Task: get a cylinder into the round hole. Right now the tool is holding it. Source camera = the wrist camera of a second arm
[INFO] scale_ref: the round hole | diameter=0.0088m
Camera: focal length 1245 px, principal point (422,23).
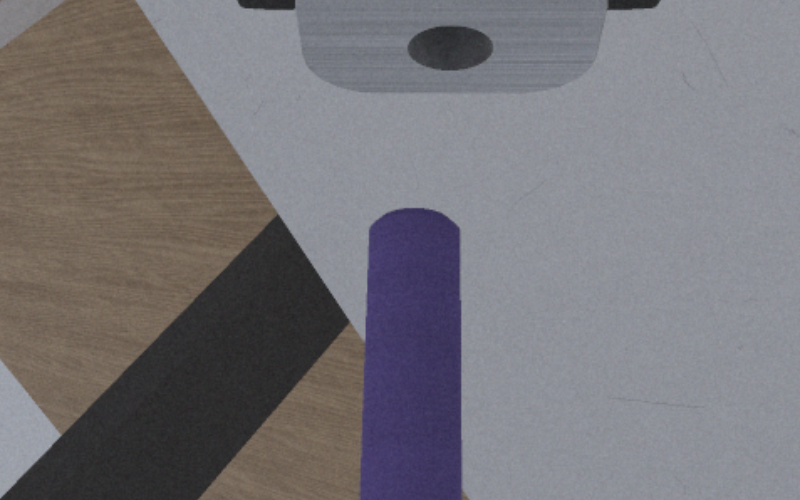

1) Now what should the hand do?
Shift the cylinder 3.6 mm to the right and 0.5 mm nearer to the camera. Then slide it straight in.

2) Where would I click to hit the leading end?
(414,222)

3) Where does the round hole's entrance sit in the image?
(450,48)

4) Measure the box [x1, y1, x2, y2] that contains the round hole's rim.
[407, 25, 493, 70]

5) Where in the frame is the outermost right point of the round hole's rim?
(493,48)

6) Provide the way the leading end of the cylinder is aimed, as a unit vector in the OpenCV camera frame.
[0.01, -0.85, 0.53]

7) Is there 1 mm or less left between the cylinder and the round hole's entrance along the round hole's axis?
No

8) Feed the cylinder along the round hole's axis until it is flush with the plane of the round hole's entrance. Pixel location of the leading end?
(415,51)

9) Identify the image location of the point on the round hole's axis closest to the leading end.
(452,219)
